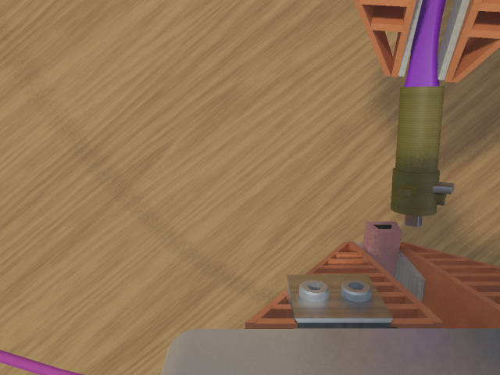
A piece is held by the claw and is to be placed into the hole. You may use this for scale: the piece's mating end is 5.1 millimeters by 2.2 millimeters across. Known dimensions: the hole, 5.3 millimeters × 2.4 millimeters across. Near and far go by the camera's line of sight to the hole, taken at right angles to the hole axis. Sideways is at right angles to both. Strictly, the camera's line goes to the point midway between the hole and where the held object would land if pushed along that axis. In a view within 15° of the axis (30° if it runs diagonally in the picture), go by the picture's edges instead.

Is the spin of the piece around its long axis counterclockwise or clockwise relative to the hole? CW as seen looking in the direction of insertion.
Clockwise
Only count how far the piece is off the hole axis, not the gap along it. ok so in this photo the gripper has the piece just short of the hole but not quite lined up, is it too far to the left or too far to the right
too far to the right
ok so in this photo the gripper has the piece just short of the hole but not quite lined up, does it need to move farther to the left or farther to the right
farther to the left
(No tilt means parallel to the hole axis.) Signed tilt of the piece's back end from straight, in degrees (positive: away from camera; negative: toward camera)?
+10.6°
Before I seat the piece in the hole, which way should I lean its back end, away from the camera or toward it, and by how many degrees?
Toward the camera, by 10.6 degrees.
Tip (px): [411, 225]
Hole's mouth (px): [383, 226]
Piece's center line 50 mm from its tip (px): [424, 47]
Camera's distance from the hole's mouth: 12.7 cm
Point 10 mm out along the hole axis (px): [388, 196]
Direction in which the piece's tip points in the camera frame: [0.02, 0.97, 0.22]
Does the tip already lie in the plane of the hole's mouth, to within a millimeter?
Yes
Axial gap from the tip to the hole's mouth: 0.7 mm
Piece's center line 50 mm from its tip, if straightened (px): [445, 47]
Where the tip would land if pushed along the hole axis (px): [411, 227]
